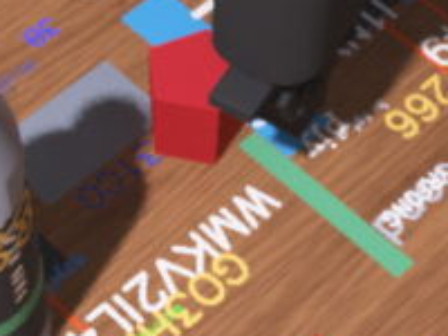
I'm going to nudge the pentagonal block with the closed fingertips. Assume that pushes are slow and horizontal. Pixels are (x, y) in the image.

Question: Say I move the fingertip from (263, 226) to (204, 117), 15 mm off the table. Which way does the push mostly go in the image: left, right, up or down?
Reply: up

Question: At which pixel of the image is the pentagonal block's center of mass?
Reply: (195, 98)

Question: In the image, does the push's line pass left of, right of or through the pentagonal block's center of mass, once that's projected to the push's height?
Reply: Through it

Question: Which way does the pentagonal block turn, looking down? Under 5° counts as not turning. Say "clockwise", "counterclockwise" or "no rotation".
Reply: no rotation
